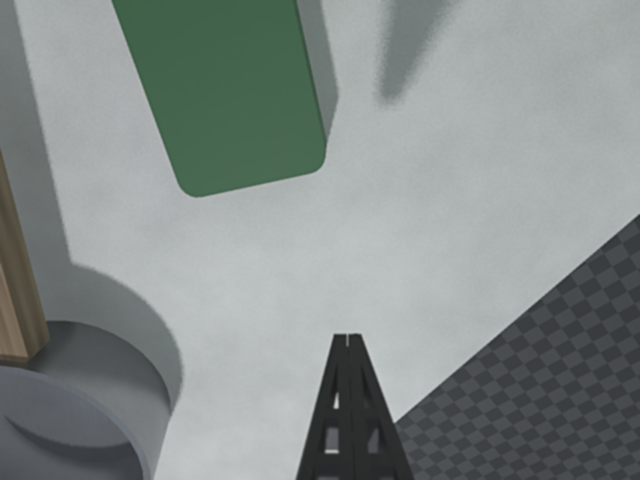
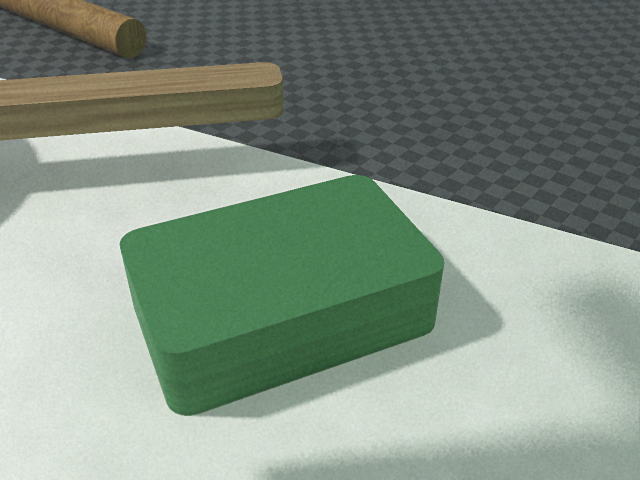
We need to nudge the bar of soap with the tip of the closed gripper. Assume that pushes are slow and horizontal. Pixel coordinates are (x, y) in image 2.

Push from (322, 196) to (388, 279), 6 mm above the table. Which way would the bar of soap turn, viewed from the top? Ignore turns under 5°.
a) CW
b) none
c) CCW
a
